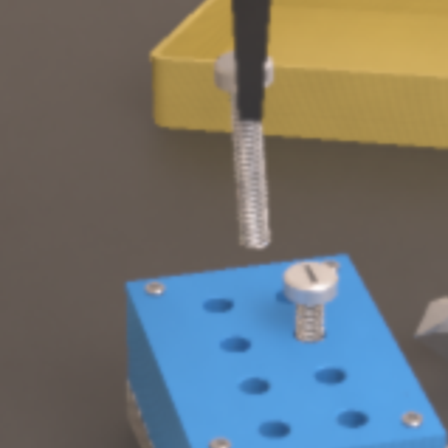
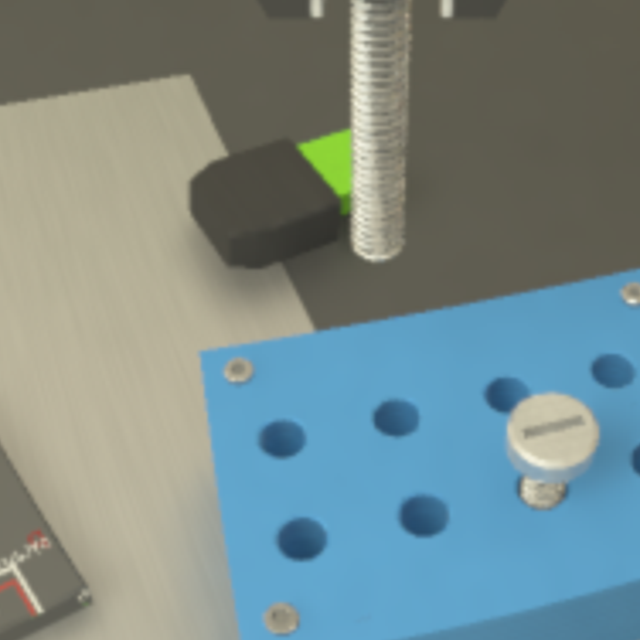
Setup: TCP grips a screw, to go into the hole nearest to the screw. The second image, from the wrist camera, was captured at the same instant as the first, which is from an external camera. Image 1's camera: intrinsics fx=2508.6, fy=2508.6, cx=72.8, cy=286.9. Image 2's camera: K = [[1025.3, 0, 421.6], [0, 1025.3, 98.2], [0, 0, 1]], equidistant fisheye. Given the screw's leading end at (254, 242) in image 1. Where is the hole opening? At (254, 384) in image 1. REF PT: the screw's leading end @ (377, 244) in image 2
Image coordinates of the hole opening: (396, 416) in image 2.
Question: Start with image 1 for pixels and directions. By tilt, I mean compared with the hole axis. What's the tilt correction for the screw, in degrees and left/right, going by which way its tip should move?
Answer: 4° left
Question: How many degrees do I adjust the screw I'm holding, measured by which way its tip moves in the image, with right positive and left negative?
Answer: -4°
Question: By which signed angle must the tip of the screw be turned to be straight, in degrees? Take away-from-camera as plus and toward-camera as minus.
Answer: +2°
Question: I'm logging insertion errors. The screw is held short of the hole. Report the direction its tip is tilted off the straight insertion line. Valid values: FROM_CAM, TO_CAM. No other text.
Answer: TO_CAM
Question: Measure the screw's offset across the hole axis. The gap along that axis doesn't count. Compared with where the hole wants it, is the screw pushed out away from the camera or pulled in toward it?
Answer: Pulled in
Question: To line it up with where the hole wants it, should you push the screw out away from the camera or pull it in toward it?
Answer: Push out
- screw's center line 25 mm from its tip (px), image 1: (247, 130)
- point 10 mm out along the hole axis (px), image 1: (254, 344)
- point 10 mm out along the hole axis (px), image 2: (395, 374)
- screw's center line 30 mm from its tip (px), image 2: (380, 19)
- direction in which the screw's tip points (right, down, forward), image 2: [-0.03, 0.82, 0.57]
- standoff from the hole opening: 35.5 mm
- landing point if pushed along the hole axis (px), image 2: (385, 415)
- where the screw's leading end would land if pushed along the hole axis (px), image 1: (254, 388)
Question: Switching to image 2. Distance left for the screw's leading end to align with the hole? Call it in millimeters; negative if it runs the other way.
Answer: -1.6
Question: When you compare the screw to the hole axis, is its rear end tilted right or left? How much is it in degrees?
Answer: right, 2 degrees
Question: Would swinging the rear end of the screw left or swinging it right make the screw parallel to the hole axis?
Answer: left
